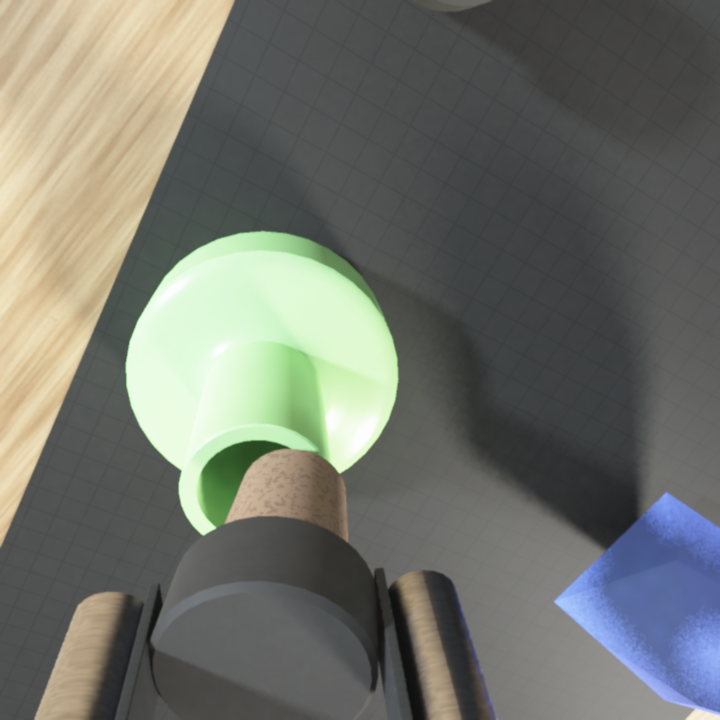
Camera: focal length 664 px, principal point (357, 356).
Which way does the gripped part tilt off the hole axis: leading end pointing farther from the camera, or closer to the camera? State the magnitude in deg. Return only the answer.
1° closer

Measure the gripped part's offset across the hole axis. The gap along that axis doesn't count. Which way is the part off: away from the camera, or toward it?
toward

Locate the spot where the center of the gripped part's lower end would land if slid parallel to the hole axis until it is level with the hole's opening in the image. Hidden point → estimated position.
(293, 489)

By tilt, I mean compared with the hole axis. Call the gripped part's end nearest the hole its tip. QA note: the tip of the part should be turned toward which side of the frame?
Left

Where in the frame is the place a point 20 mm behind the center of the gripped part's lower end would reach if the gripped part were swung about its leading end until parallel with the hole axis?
(295, 562)

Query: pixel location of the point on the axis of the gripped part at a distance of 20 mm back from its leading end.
(281, 564)

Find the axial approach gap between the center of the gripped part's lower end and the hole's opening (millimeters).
1.3

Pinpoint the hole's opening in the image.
(257, 492)

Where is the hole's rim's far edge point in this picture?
(257, 540)

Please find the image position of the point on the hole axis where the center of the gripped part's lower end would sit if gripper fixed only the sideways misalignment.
(257, 496)

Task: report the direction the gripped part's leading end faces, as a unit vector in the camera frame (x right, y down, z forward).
[0.02, -0.41, 0.91]

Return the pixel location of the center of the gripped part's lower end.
(293, 493)

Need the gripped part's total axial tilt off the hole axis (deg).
7
